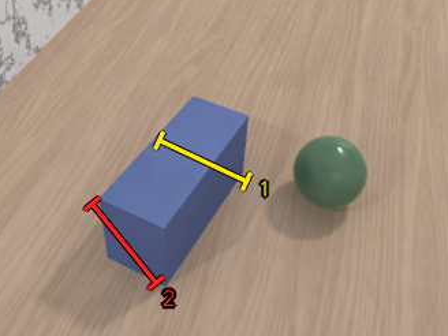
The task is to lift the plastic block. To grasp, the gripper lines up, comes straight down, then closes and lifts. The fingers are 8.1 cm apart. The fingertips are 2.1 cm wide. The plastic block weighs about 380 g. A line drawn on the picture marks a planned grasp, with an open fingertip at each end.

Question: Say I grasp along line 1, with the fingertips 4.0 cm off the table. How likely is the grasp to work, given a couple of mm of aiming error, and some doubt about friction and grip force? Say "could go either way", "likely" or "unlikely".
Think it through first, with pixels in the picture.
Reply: Open fingertips: (159, 140) and (246, 181)
Way in: clear.
The fingers overlap it by 2.6 cm from their tips.
Width at the pads: 5.0 cm
Once gripped, the pads press on it head-on.
Weight: about 380 g
Center of mass: (180, 184), 2.5 cm horizontally from the middle of where it's gripped
The pads can hold that.
Answer: likely
